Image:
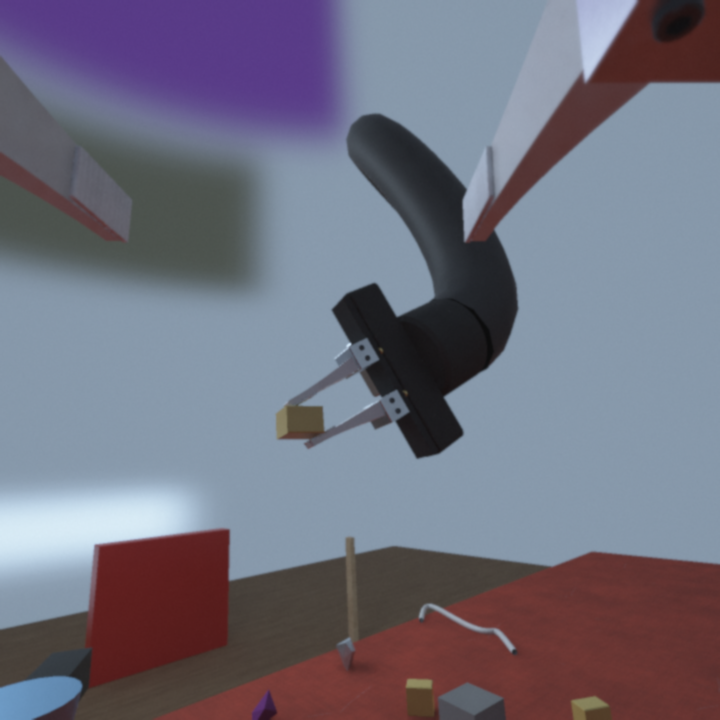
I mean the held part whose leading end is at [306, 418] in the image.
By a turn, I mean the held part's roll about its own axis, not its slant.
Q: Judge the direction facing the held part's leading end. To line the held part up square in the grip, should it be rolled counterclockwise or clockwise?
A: Counterclockwise
